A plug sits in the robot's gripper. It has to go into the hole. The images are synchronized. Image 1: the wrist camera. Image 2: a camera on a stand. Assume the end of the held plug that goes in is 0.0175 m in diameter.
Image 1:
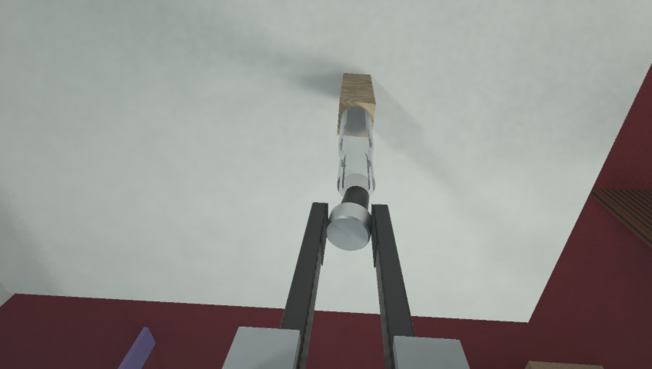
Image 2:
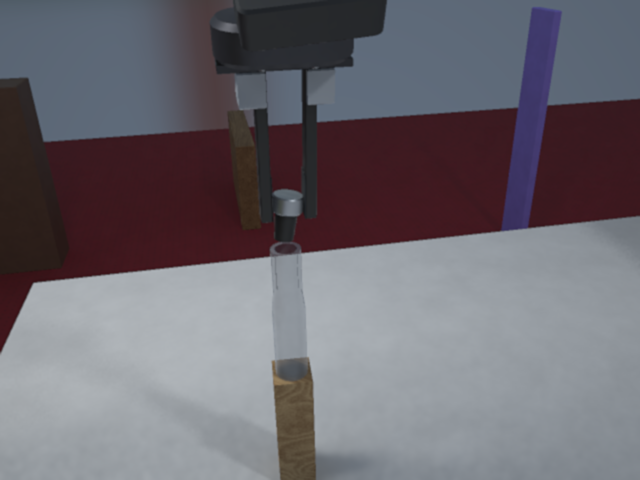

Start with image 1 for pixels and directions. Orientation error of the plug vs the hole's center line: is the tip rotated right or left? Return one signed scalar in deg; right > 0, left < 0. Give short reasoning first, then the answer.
Tip at [357, 196]
30 mm back along its center line: [349, 226]
If it were straight, that would be at [357, 225]
The difference has a component of 8.0 px left
At about 1.83 px/mm, that's 8.0 / 1.83 = 4.4 mm
Its rear end leans asin(4.4 / 30) = 8° that way, so its tip points right
Answer: 8

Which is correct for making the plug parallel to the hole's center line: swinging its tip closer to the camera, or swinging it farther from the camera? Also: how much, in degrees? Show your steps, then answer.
If it were straight, the plug would be seen about 33° from end-on
It's seen about 35° from end-on
Its rear end leans 35 - 33 = 2° farther from the camera, so its tip points closer to the camera
Answer: farther, 2°

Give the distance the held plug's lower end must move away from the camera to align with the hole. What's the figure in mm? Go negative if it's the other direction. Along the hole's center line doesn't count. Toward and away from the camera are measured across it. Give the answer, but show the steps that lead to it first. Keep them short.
Image 1: tip at [357, 196], hole at [356, 185]
Image 2: tip at [283, 238], hole at [285, 248]
Let g be the gap along the axis, d the offset away from image 1's camera, and s the offset to the right in image 1
s ≈ 0.6 mm
In image 1 it looks 6.6 mm out along the axis: 0.51 g + 0.86 d = 6.6
In image 2 it looks 8.1 mm out along the axis: 0.89 g + 0.46 d - 0.07 s = 8.1
Solving: g = 7.5 mm, d = 3.2 mm
Answer: -3.2
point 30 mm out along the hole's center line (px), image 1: [356, 213]
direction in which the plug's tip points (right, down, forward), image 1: [0.22, -0.52, 0.82]
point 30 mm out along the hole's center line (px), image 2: [283, 214]
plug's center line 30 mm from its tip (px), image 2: [287, 203]
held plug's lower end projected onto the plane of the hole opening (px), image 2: [284, 246]
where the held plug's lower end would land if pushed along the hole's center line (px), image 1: [357, 189]

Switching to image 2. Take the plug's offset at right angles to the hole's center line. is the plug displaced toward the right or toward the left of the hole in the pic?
toward the left
